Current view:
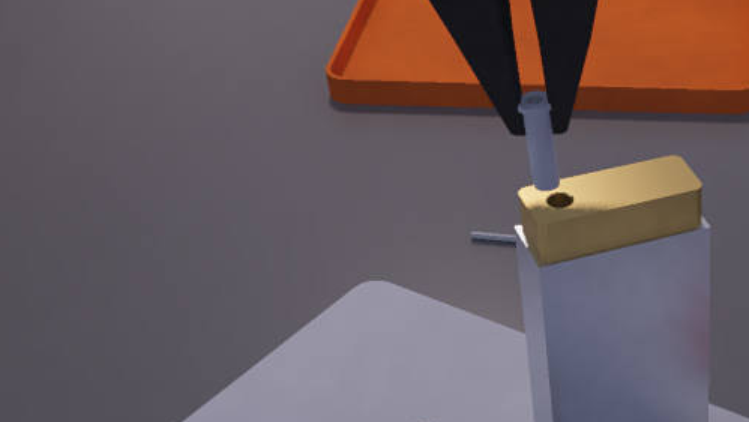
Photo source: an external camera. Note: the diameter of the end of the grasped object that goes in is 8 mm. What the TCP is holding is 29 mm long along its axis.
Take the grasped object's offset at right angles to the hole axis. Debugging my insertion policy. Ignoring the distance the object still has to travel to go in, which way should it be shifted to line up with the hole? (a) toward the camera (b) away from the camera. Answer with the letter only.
b
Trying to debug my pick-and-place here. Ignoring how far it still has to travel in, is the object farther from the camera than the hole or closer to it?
Closer
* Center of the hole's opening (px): (559, 199)
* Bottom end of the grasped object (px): (547, 184)
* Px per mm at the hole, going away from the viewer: 1.7
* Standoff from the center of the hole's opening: 10 mm
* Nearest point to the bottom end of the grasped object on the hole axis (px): (557, 173)
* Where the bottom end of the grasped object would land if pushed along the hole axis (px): (549, 210)
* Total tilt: 3°
